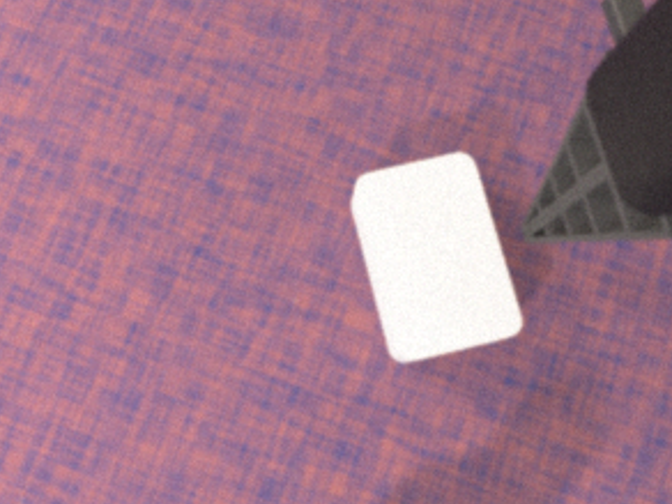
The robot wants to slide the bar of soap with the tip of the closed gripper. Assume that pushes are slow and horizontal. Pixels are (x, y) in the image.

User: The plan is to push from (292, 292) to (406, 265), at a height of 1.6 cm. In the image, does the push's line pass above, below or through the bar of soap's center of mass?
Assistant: Through it

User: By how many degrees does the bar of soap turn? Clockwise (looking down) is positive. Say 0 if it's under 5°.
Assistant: 0
